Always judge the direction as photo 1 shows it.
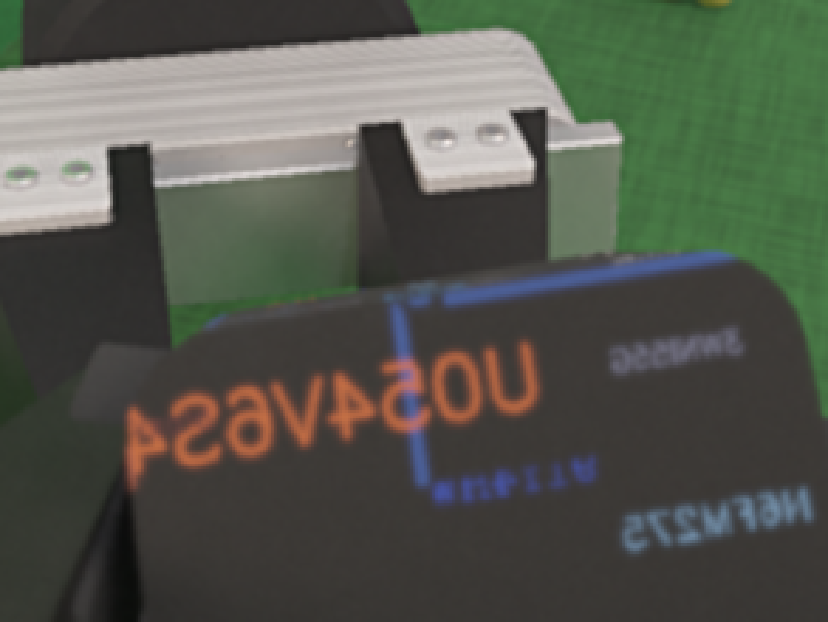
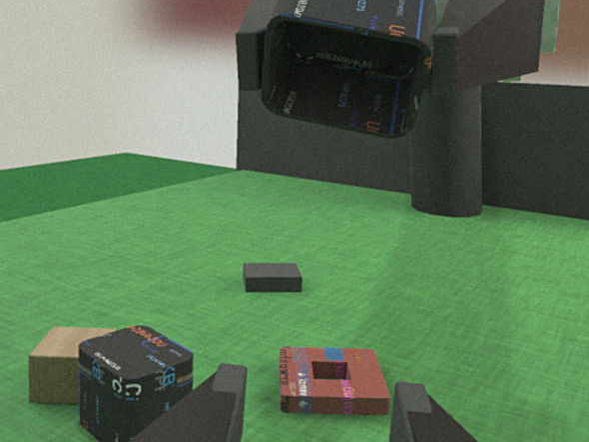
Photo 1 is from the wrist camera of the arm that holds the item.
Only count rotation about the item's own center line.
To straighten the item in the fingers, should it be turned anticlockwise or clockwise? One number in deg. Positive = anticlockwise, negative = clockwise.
-14
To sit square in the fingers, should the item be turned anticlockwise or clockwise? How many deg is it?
14° clockwise
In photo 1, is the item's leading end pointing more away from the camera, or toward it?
Away
